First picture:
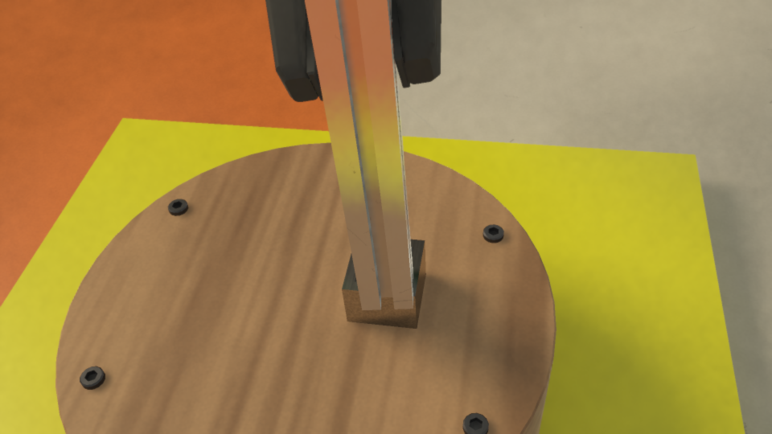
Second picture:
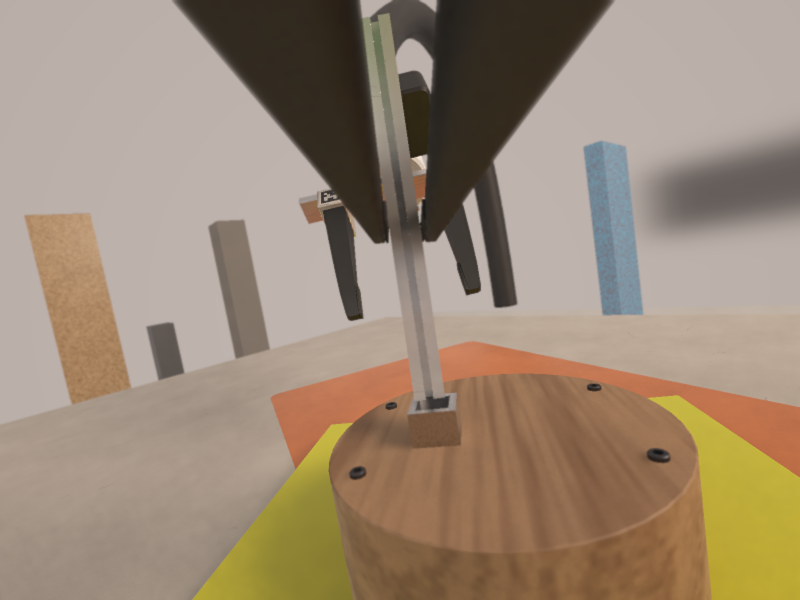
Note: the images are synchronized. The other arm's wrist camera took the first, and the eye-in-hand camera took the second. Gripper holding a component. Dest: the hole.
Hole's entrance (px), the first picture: (384, 264)
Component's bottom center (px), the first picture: (387, 288)
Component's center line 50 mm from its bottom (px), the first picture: (363, 95)
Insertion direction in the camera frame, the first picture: [0.06, 0.69, 0.73]
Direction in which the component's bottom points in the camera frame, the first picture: [0.07, 0.64, 0.77]
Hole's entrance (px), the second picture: (433, 402)
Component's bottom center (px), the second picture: (429, 394)
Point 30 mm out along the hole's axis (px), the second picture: (418, 311)
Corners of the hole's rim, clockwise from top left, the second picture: (419, 398), (449, 395), (448, 408), (415, 410)
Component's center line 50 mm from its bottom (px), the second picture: (407, 248)
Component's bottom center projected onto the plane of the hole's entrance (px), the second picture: (429, 396)
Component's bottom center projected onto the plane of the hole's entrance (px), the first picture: (388, 289)
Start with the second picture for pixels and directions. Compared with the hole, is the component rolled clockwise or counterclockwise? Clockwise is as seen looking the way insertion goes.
Counterclockwise
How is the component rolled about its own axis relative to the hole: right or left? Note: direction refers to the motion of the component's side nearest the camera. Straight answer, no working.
Right
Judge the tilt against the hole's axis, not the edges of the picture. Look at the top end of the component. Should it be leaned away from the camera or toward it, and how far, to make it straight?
Toward the camera, 4 degrees
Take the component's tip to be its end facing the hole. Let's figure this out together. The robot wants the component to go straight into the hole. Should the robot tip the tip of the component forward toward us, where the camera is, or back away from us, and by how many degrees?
Back away from us, 4 degrees.
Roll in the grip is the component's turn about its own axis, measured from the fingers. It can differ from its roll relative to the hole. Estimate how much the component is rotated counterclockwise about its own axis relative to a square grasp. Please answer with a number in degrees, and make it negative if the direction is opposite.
-1
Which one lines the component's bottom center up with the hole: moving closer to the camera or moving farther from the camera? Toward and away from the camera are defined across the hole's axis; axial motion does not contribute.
Closer
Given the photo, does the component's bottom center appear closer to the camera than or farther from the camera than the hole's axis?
Farther
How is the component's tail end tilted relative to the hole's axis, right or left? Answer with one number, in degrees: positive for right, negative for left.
1
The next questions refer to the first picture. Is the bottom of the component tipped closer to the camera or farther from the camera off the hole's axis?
Farther
